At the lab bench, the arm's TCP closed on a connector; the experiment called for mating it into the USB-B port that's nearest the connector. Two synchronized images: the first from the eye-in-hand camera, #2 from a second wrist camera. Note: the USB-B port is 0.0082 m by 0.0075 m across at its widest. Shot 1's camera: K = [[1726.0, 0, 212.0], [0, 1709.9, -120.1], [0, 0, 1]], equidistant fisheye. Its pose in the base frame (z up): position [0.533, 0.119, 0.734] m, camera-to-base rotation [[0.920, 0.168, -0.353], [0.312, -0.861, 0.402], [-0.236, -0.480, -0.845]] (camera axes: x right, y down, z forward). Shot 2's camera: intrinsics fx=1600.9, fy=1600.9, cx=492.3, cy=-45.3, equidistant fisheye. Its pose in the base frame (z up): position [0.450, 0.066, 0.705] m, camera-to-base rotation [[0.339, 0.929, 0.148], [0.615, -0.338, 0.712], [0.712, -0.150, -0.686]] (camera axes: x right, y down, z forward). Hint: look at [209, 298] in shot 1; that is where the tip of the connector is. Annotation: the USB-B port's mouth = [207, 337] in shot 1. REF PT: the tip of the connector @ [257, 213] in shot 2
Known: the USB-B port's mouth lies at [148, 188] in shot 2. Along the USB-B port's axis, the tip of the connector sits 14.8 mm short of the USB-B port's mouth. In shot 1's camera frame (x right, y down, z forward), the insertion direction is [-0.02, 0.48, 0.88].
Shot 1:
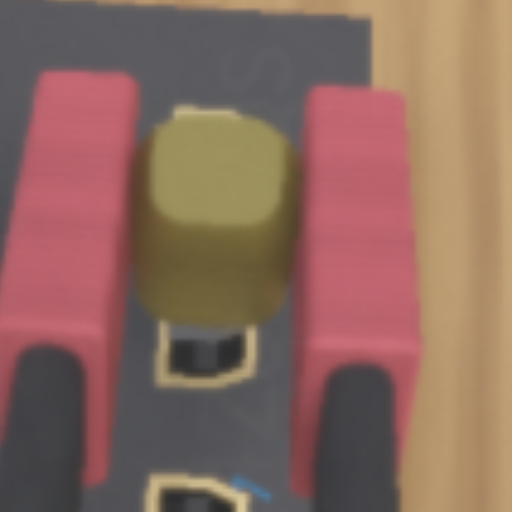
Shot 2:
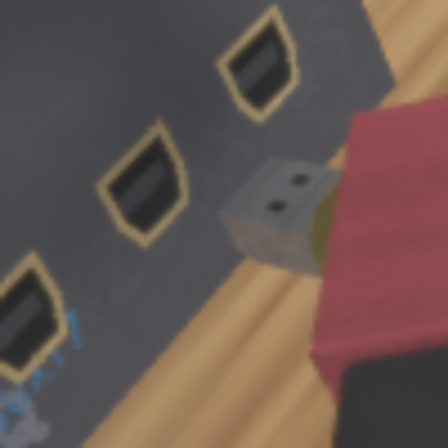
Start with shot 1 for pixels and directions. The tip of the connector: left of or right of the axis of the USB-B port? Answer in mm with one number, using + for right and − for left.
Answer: 0

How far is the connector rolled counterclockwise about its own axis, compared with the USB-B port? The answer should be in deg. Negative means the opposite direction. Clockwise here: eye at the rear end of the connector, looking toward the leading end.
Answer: 0

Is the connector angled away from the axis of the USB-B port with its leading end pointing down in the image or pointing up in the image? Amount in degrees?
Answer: 0 deg
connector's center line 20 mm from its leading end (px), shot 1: [213, 236]
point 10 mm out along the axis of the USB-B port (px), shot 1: [208, 313]
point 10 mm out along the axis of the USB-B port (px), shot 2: [219, 205]
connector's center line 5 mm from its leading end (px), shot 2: [298, 222]
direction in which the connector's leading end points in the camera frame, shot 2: [-0.81, -0.06, 0.58]
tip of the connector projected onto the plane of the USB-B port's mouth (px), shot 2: [148, 188]
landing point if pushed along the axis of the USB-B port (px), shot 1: [207, 336]
